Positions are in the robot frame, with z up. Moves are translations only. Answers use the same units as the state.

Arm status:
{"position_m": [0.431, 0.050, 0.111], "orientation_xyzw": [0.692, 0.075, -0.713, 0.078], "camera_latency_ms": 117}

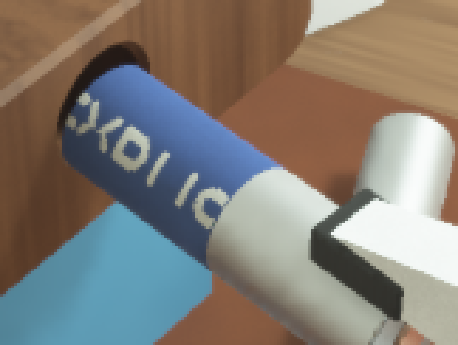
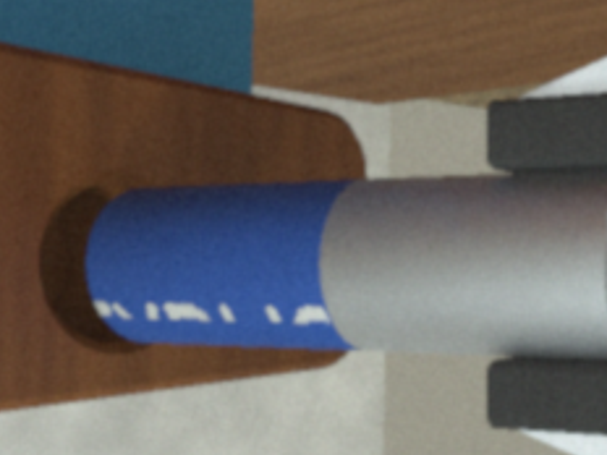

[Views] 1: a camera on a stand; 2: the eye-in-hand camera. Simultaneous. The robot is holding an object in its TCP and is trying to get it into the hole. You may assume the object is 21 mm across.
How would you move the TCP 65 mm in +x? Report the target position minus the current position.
[0.065, 0.000, 0.000]
